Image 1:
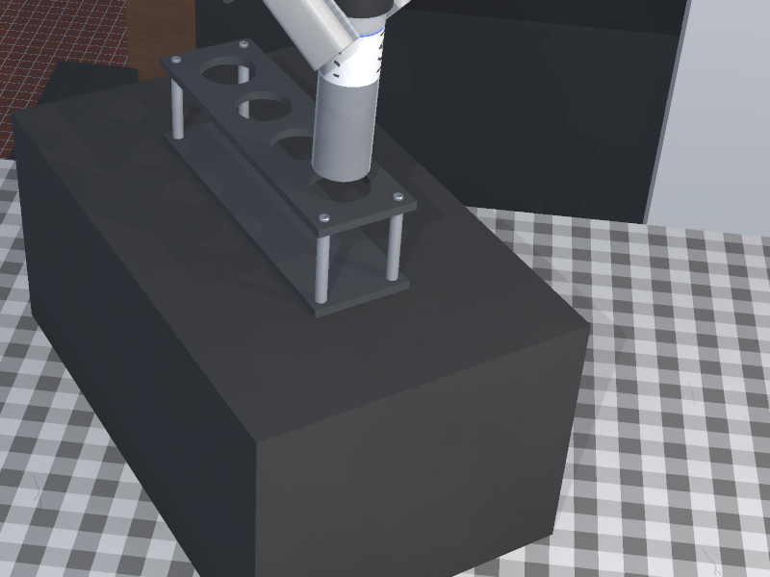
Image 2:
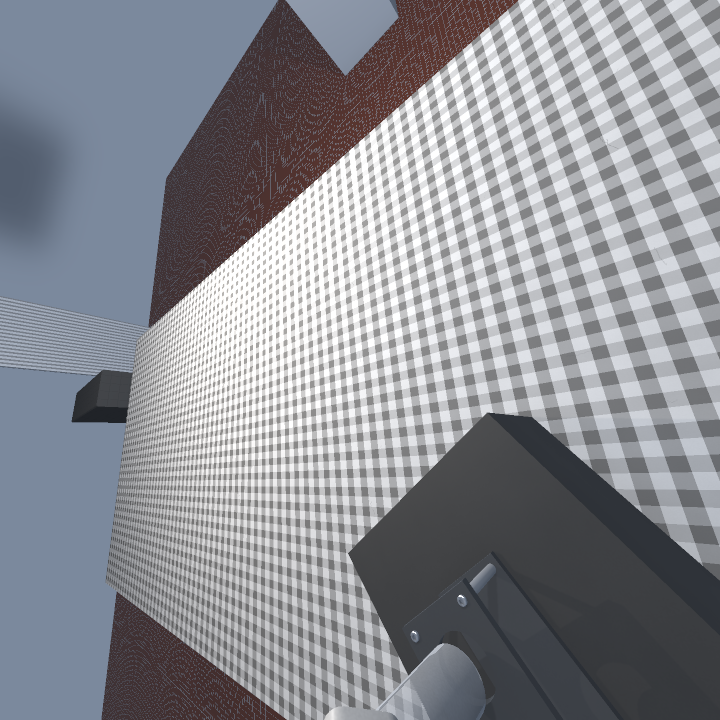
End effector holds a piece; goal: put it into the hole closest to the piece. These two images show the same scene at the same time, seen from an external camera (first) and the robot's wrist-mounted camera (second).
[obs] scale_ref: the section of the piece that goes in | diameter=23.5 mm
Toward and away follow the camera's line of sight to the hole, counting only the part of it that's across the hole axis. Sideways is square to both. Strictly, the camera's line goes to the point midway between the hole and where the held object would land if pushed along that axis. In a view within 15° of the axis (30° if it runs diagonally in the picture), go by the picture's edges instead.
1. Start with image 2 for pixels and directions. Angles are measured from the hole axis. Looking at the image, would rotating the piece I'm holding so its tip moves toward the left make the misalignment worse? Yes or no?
No
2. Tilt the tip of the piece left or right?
Left
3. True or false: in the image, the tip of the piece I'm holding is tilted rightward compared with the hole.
True
